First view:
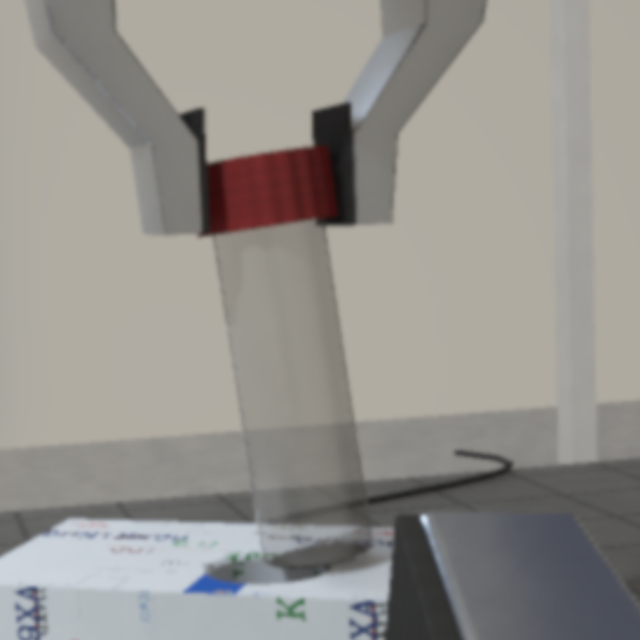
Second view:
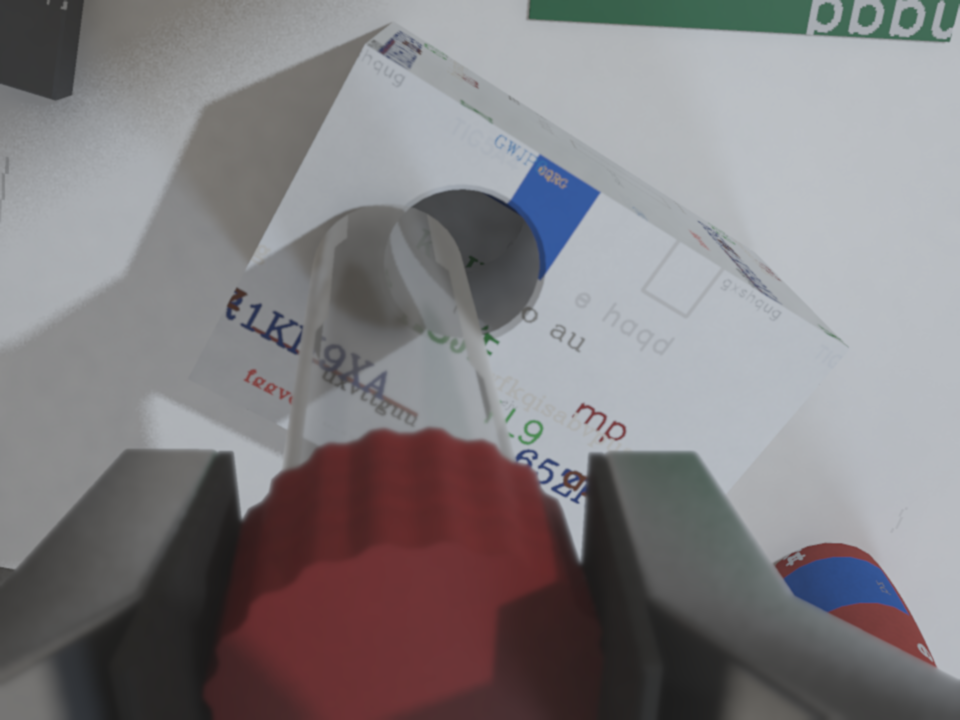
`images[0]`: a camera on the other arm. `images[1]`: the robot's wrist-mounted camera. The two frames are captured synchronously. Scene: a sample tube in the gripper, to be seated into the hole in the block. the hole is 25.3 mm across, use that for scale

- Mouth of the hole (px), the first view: (267, 568)
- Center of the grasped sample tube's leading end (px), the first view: (318, 555)
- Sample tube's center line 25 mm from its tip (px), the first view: (301, 442)
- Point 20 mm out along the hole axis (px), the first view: (263, 476)
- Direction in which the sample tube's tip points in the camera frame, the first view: [0.16, 0.98, 0.08]
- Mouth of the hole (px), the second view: (461, 268)
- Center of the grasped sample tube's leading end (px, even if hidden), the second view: (388, 274)
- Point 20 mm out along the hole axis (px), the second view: (460, 312)
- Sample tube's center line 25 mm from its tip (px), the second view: (392, 342)
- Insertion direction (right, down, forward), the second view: [-0.01, -0.41, 0.91]
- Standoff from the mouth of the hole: 1.4 mm
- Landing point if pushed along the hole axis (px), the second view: (389, 272)
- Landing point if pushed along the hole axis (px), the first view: (318, 561)
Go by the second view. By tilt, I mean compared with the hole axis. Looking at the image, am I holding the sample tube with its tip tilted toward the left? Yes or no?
Yes
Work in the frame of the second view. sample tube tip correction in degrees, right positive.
6
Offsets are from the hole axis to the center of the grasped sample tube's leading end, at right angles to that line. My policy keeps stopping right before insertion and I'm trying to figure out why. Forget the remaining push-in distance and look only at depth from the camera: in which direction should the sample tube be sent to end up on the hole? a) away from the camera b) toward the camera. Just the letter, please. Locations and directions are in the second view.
b
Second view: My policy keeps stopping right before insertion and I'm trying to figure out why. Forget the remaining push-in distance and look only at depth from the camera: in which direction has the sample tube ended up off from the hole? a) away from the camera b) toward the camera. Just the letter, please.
a
